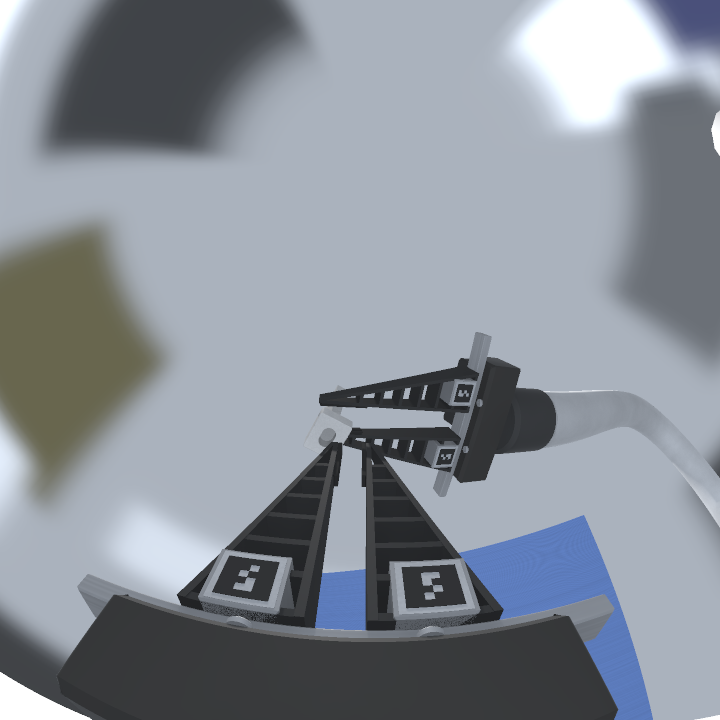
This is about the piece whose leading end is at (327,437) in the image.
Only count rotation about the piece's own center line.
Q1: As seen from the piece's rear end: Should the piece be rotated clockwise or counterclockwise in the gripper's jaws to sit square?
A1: clockwise
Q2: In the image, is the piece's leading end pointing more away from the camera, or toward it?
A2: toward
